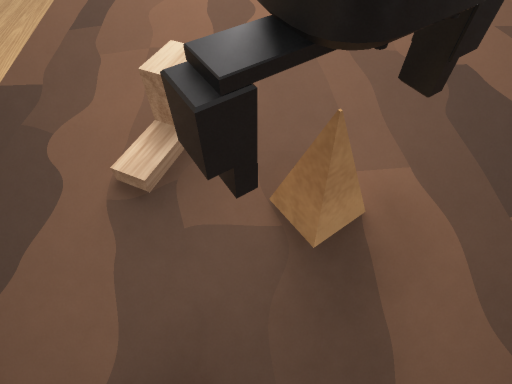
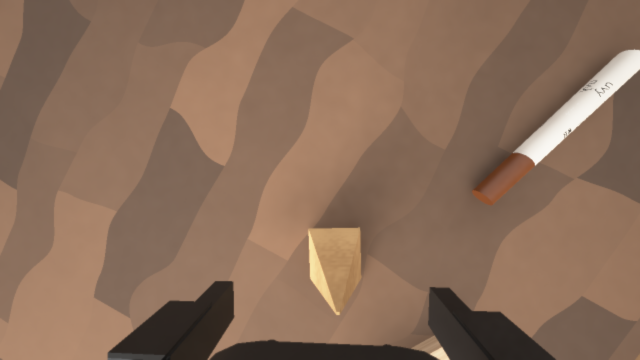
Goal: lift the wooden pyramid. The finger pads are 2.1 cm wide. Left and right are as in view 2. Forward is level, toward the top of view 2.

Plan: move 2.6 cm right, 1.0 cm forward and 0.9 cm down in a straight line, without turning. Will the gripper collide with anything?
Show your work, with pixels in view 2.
Path of the gripper's tip: (329, 300) to (372, 276)
Height above the table: 6.1 cm to 5.2 cm
Nothing is in the way.
Answer: No.
